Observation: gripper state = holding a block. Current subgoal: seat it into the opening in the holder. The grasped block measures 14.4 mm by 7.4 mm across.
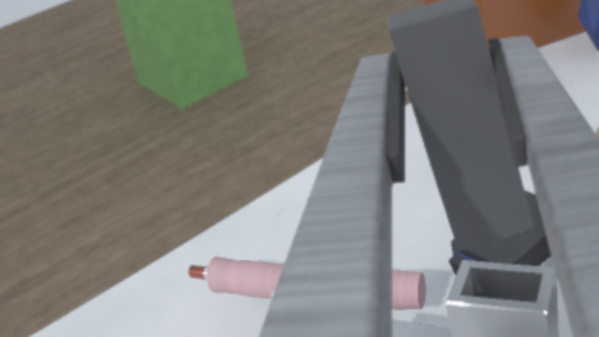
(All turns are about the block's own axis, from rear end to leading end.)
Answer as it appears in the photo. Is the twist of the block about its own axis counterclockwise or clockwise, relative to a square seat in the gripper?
counterclockwise
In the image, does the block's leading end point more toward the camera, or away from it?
away
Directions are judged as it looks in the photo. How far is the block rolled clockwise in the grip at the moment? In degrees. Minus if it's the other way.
-5
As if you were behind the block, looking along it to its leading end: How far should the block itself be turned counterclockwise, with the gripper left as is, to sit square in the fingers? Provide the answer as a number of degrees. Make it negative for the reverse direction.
-5
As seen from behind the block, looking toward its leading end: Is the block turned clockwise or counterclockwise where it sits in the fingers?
counterclockwise
